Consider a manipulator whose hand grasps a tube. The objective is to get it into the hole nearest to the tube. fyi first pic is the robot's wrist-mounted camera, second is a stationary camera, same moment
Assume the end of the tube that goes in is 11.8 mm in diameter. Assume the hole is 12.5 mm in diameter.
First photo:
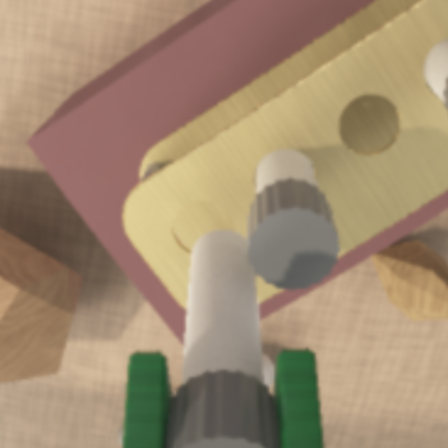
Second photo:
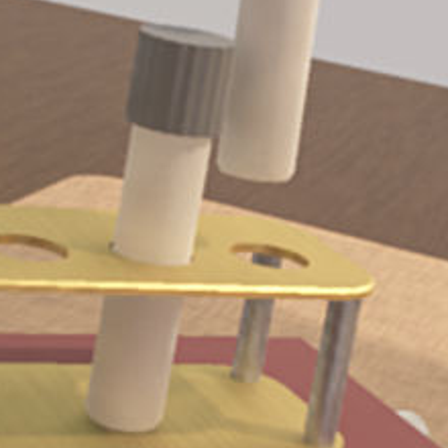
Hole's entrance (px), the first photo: (202, 228)
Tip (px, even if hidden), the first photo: (222, 254)
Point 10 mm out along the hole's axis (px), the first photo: (199, 249)
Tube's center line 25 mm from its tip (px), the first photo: (222, 328)
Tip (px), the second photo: (254, 173)
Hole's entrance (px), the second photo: (269, 255)
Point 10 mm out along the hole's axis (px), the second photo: (280, 193)
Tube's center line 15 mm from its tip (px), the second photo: (268, 76)
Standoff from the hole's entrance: 12 mm
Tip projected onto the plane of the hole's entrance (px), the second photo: (240, 250)
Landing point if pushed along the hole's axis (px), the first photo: (224, 228)
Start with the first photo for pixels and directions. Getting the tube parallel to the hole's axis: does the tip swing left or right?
Right
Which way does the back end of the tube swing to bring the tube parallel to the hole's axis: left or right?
Left
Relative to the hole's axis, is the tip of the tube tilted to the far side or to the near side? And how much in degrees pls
2° to the near side
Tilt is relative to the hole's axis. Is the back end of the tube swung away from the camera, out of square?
Yes
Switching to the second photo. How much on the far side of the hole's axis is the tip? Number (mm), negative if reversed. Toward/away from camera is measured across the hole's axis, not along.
0
